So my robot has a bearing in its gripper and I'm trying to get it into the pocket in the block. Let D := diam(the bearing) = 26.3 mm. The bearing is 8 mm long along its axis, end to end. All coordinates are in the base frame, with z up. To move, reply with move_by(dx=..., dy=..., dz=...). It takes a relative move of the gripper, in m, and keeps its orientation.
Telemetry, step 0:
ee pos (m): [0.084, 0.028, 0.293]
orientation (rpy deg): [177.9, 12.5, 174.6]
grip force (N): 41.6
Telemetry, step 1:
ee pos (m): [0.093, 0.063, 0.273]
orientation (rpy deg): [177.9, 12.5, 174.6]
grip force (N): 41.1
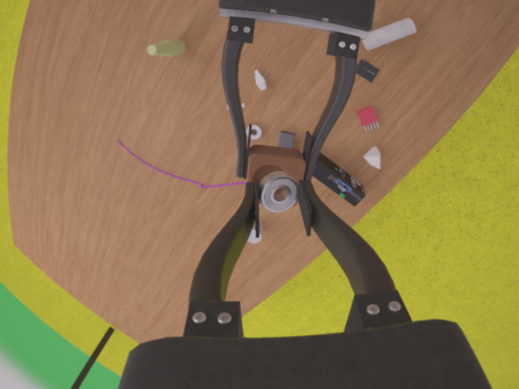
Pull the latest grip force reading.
41.1 N
